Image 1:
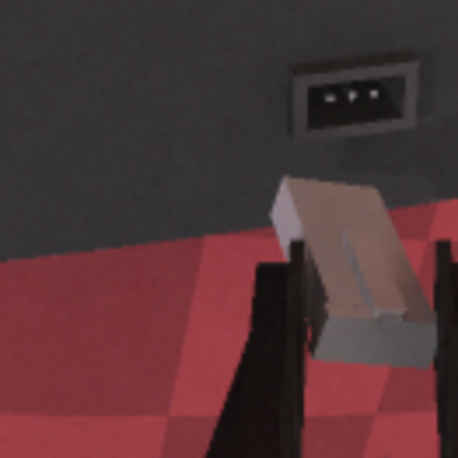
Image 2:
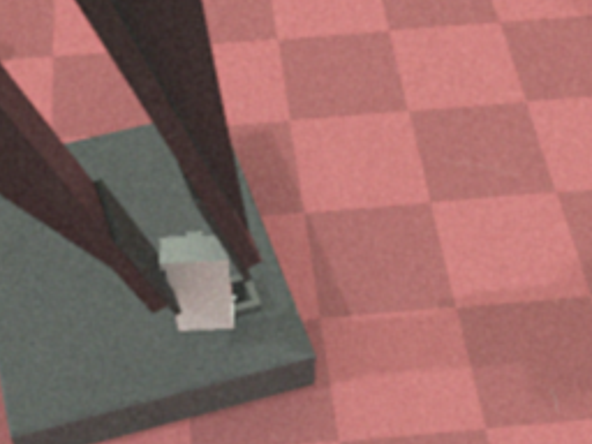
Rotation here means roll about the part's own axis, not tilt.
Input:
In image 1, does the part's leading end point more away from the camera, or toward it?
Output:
Away
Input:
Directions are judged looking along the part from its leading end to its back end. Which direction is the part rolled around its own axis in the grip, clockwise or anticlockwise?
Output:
Anticlockwise
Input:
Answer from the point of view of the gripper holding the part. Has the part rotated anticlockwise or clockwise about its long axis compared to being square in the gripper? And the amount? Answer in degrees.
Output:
18 degrees clockwise
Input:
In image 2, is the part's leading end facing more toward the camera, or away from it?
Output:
Away
